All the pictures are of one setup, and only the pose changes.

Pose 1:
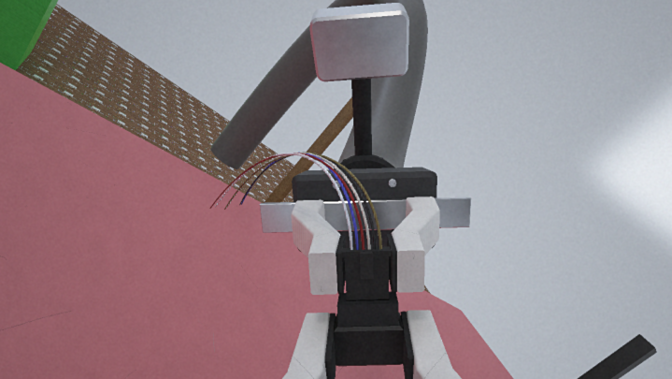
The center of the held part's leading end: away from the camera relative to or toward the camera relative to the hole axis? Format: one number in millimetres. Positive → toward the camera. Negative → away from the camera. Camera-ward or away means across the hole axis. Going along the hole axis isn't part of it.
0.0
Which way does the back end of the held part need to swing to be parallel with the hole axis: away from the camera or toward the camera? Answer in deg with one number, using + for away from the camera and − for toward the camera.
0
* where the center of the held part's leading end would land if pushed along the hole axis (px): (367, 298)
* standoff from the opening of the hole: 0.1 mm

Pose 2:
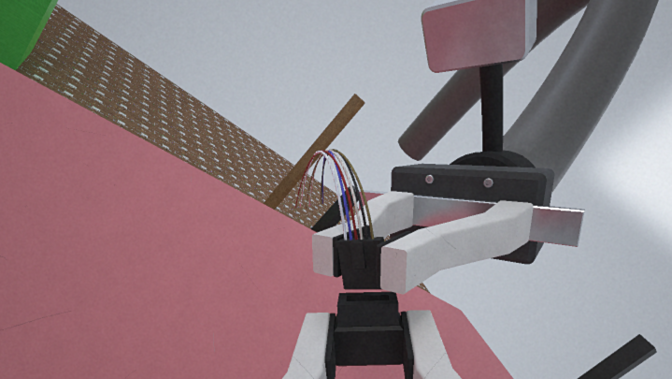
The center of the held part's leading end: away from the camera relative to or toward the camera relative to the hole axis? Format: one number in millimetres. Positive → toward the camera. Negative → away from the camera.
-2.3
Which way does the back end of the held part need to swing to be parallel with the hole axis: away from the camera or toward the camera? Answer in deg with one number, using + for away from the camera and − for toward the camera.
-1
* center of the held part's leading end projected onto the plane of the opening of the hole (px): (365, 295)
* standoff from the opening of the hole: 3.1 mm

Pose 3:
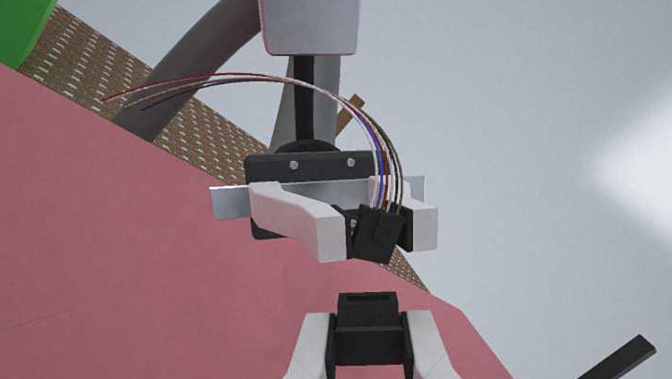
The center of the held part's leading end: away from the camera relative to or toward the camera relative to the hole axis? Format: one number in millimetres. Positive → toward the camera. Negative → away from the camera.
-2.1
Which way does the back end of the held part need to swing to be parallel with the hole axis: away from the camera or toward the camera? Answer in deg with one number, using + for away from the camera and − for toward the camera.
+2
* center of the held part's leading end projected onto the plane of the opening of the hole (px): (368, 295)
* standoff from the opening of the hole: 14.1 mm
